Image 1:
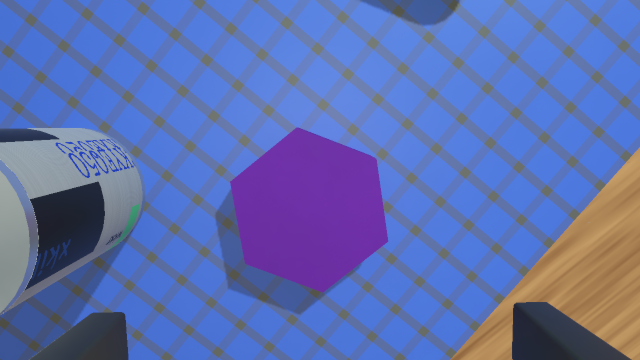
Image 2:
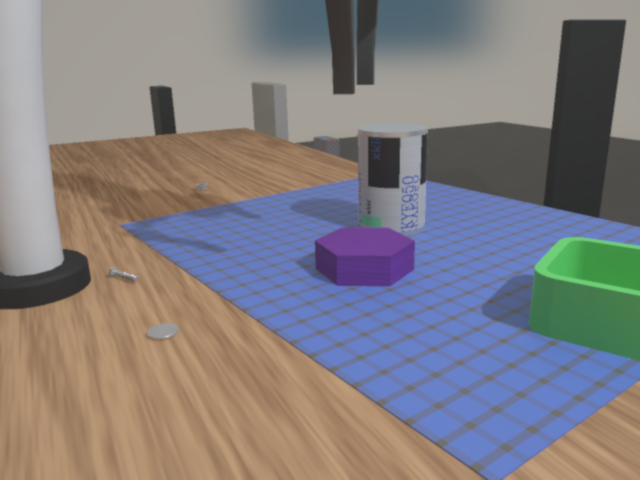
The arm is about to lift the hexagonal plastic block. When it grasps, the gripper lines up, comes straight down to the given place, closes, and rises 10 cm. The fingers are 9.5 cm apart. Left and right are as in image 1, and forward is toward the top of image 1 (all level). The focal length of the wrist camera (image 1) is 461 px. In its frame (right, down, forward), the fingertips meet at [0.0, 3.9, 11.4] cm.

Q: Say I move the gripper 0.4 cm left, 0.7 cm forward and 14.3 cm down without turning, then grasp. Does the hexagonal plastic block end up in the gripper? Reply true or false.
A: true
